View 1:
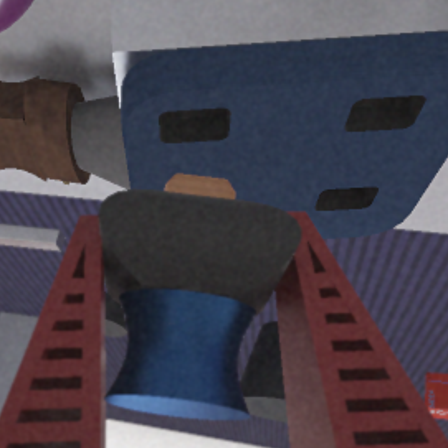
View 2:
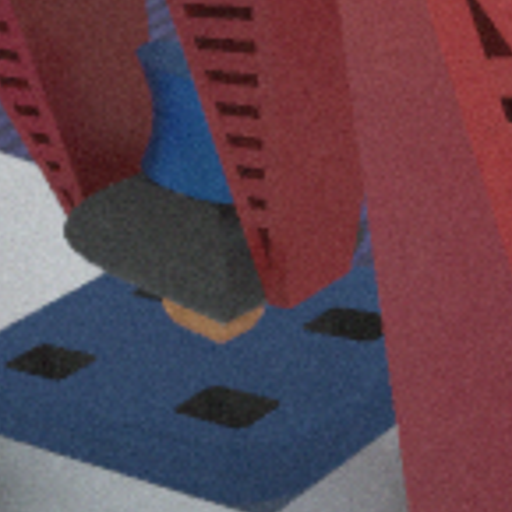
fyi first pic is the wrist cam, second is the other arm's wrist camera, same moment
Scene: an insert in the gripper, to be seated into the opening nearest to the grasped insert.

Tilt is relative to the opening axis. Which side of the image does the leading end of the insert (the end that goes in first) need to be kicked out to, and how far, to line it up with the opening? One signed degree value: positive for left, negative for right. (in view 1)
9°

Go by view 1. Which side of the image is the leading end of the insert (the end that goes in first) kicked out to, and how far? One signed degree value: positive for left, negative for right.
-9°

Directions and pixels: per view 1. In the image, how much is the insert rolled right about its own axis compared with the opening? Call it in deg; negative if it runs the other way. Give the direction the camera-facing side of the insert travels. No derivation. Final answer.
+5

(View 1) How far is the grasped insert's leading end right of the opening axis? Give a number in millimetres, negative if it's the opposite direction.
0
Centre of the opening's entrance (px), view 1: [194, 126]
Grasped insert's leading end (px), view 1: [199, 186]
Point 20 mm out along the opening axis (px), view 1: [202, 224]
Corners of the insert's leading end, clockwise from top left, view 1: [173, 172], [230, 179], [224, 200], [171, 193]
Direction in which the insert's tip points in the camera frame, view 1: [0.12, -0.91, 0.40]
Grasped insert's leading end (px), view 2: [212, 322]
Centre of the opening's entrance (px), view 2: [226, 406]
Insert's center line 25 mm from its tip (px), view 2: [208, 155]
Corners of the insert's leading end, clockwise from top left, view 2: [169, 319], [204, 302], [256, 325], [221, 343]
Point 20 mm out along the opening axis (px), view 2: [204, 273]
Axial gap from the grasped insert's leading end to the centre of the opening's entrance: 13 mm
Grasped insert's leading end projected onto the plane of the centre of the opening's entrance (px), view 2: [226, 406]
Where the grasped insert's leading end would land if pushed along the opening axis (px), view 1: [194, 126]
